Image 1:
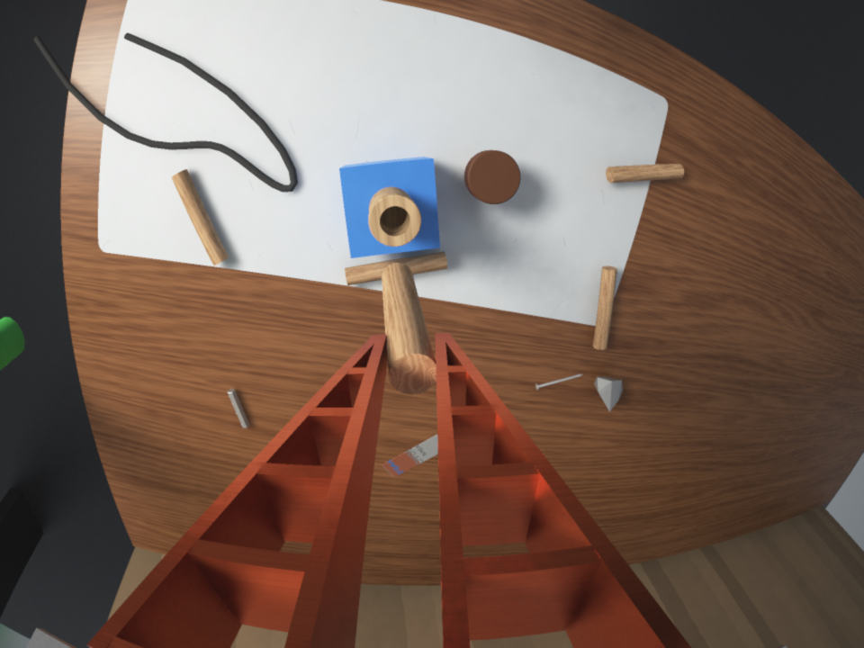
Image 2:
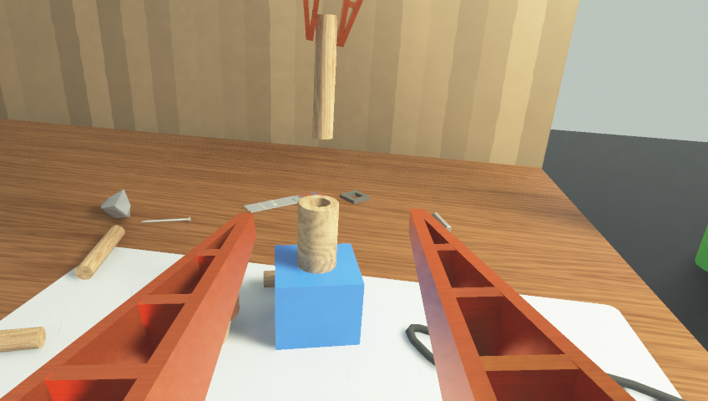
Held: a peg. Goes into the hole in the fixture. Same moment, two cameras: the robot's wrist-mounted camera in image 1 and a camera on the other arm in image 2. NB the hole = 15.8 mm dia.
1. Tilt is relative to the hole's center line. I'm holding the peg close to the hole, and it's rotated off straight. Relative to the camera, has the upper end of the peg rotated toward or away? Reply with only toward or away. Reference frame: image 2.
away

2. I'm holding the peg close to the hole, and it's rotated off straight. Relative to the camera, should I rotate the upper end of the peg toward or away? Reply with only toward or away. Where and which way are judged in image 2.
toward

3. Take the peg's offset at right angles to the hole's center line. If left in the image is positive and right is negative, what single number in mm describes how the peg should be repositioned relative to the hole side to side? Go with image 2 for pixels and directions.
+1.1 mm

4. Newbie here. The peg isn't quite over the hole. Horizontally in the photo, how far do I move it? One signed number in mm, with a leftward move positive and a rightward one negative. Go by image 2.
+1.1 mm

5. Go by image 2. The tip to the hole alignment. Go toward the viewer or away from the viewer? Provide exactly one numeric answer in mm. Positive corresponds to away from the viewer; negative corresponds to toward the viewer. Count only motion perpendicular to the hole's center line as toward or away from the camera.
-17.8

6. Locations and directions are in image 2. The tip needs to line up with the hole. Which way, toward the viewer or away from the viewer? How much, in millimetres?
toward, 17.8 mm

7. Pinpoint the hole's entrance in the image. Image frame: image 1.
[395, 221]

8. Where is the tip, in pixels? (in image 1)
[397, 277]

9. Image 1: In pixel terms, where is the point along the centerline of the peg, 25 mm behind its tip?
[401, 300]

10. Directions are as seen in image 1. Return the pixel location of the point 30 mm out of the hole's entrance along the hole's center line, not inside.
[398, 232]

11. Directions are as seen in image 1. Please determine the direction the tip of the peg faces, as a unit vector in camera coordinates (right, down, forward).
[-0.13, -0.45, 0.88]

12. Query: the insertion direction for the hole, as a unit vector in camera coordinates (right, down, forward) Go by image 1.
[-0.14, -0.41, 0.90]

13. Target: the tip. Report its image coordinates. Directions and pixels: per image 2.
[322, 137]

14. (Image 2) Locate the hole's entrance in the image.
[318, 202]

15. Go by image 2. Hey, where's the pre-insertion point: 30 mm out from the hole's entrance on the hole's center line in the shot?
[319, 158]

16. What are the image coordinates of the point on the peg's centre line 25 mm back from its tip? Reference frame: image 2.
[323, 99]

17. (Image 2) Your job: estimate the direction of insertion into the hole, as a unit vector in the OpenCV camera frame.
[-0.06, 0.93, 0.37]

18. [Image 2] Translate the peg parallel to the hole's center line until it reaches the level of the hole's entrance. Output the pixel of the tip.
[320, 192]

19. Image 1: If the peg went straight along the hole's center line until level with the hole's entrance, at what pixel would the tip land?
[392, 254]
